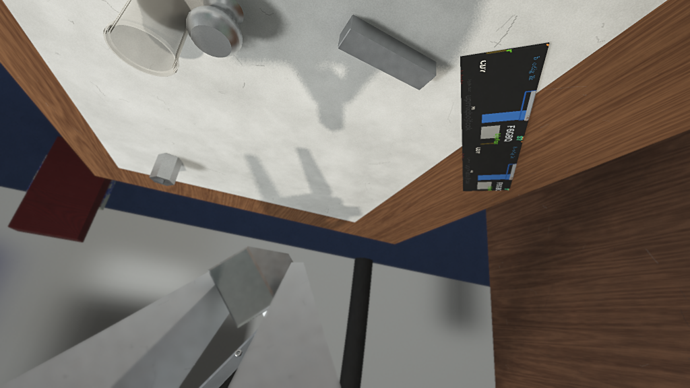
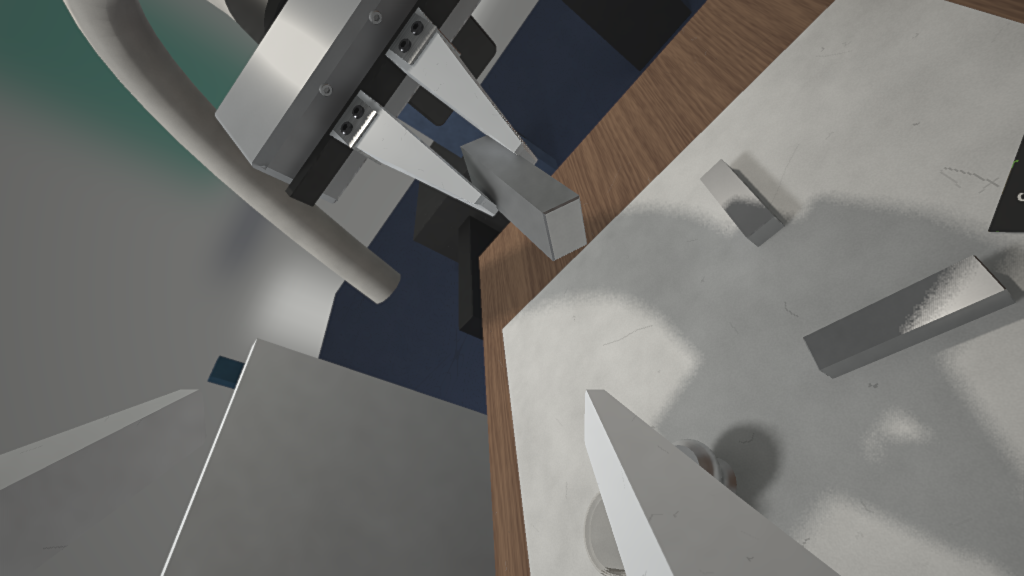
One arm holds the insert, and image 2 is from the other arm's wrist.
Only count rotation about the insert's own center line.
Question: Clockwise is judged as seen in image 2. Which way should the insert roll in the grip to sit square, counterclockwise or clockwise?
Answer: Counterclockwise
